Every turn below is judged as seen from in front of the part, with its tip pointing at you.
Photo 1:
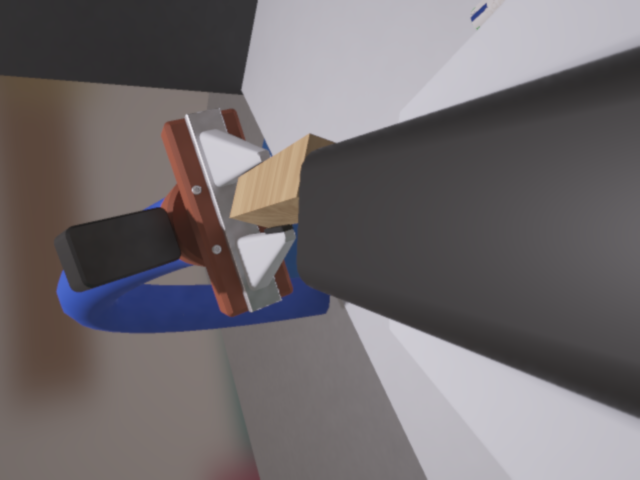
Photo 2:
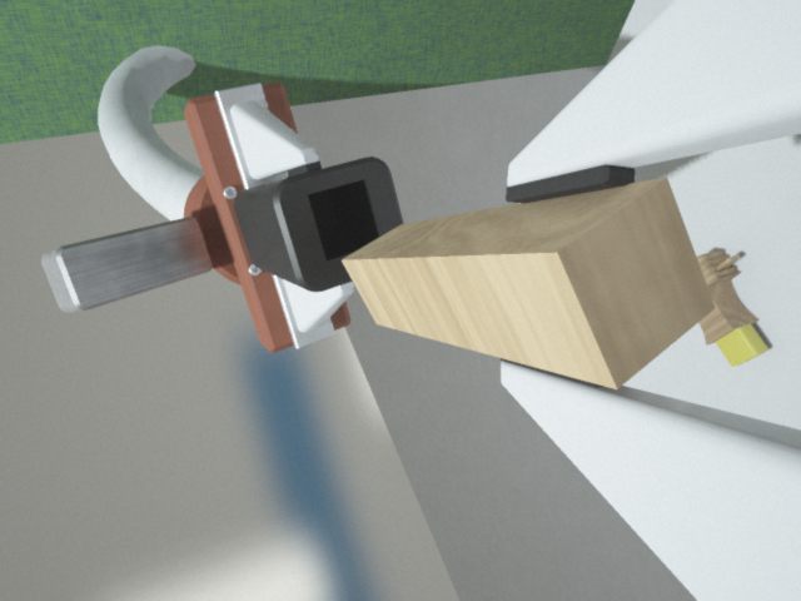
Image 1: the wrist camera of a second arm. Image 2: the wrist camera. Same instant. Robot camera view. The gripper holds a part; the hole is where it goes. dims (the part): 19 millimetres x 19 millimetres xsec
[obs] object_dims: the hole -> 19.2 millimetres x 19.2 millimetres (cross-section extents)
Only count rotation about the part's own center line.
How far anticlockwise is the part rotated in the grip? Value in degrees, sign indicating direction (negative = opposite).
-31.2
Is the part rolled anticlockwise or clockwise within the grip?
Clockwise
